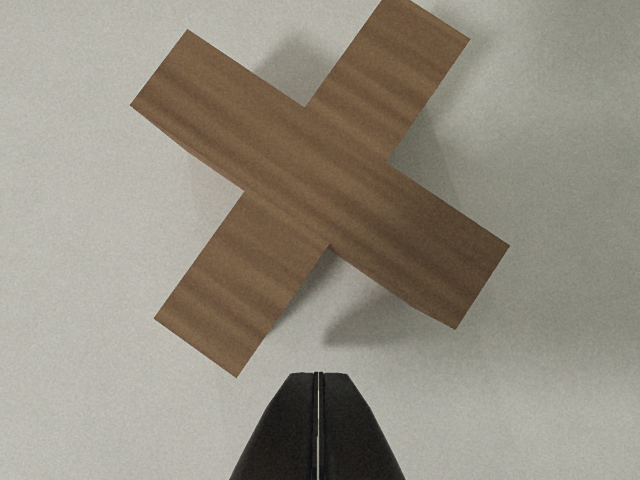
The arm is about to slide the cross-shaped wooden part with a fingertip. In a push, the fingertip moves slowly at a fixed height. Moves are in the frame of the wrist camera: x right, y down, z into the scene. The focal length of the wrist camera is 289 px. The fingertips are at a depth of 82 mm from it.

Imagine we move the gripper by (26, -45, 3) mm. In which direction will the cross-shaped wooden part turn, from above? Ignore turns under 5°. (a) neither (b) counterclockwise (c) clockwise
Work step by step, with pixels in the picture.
The push goes from (318, 377) to (408, 221).
In the picture, it goes mostly up.
The center of mass is at (317, 189).
The push's line passes right of the center of mass.
Pushing up, right of the center of mass, turns it counterclockwise.
Answer: b

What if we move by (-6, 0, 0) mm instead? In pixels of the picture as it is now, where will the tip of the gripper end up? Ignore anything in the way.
(299, 375)
